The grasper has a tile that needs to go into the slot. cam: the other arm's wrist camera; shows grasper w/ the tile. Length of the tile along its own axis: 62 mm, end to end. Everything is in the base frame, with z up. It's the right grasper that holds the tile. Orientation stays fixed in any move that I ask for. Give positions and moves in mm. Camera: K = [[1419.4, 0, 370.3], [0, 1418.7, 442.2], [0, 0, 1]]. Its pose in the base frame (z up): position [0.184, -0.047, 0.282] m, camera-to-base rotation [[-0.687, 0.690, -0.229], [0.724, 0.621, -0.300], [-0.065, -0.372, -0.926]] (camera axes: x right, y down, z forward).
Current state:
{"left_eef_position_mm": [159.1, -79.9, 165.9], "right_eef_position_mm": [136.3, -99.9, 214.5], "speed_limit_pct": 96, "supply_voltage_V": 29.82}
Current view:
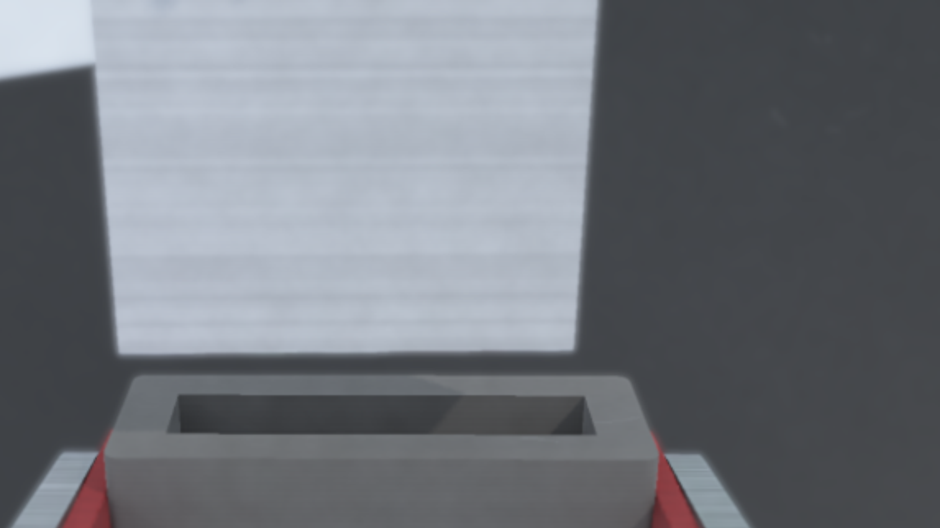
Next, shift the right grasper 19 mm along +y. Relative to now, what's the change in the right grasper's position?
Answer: [0.0, 19.0, 0.0]
